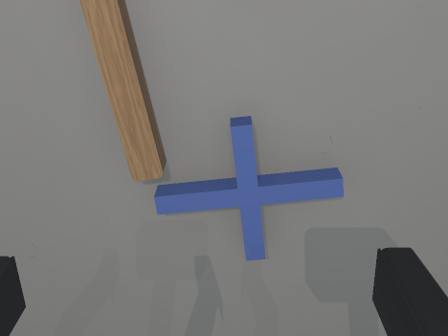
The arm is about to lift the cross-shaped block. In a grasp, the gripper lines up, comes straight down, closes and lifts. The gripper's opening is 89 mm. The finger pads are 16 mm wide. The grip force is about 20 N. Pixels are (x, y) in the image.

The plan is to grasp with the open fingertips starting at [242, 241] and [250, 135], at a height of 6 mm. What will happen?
A finger hits the cross-shaped block on the way in.
